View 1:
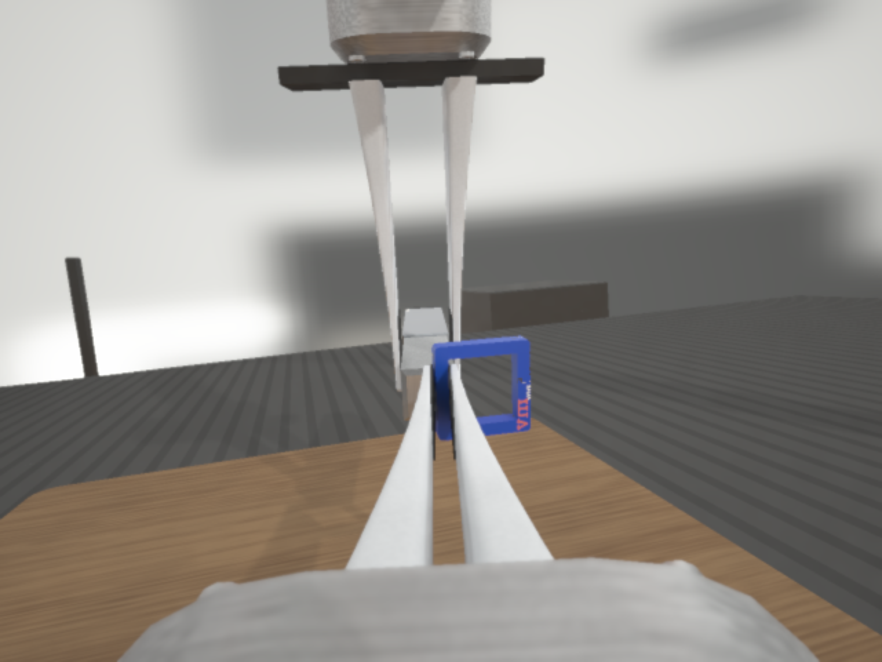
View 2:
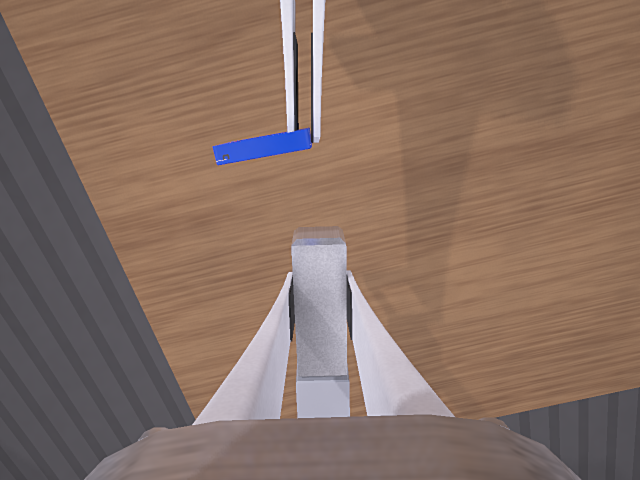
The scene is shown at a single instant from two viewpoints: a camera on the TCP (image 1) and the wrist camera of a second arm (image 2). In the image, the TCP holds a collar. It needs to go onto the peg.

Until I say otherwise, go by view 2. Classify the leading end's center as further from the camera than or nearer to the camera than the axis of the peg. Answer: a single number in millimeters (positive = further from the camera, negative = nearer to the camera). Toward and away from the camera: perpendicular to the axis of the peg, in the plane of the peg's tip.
-12

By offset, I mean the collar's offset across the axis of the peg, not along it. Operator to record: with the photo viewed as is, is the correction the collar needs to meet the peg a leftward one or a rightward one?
Rightward

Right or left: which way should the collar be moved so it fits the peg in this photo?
right

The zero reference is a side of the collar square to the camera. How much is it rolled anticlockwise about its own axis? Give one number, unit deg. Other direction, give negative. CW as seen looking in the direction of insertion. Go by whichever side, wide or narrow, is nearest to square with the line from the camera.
-7.3

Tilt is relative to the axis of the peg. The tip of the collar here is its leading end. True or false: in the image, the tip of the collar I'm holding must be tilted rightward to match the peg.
False
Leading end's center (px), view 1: (479, 385)
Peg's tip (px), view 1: (429, 395)
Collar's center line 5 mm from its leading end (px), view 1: (483, 389)
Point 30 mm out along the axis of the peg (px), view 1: (431, 425)
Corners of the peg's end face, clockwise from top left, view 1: (406, 375), (449, 373), (451, 414), (408, 417)
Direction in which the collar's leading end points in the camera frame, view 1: [-0.19, -0.19, 0.96]
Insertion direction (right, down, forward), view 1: [-0.04, -0.20, 0.98]
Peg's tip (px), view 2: (318, 232)
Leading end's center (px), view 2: (269, 153)
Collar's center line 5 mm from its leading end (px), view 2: (266, 138)
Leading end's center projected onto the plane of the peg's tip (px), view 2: (275, 243)
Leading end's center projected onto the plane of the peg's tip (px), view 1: (469, 359)
